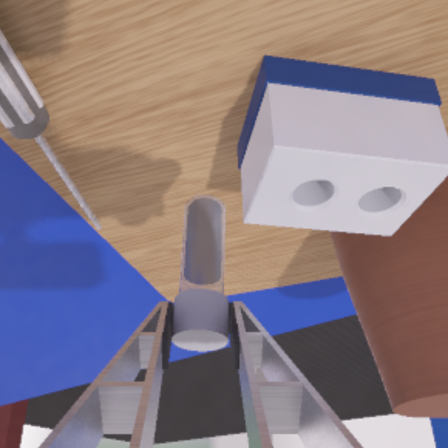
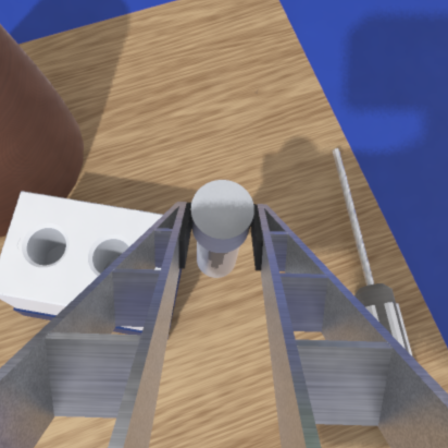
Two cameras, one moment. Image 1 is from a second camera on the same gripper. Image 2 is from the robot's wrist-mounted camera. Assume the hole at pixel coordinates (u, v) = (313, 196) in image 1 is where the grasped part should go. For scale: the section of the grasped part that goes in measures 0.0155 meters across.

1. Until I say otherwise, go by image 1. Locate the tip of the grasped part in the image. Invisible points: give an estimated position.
[204, 206]
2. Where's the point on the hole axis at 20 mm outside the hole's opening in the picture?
[319, 239]
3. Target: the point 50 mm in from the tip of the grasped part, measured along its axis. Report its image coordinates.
[200, 325]
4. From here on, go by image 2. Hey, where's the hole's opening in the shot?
[111, 256]
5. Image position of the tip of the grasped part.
[216, 259]
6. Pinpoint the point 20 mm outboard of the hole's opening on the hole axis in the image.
[101, 240]
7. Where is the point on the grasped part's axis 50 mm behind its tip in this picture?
[221, 215]
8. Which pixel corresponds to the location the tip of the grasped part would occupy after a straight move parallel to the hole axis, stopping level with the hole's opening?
[216, 263]
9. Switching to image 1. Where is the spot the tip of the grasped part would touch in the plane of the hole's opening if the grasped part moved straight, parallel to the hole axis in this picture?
[204, 193]
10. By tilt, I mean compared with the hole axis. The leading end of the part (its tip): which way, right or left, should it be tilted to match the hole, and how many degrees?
Left, 2°
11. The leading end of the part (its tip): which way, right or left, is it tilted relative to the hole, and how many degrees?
Right, 2°
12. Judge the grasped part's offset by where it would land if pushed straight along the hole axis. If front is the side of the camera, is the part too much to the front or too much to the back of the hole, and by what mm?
Too much to the front, 8.8 mm.
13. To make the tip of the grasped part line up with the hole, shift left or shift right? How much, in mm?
right, 42.0 mm
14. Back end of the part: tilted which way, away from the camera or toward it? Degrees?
Toward the camera, 2°
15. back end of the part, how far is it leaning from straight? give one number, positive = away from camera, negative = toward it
-2°
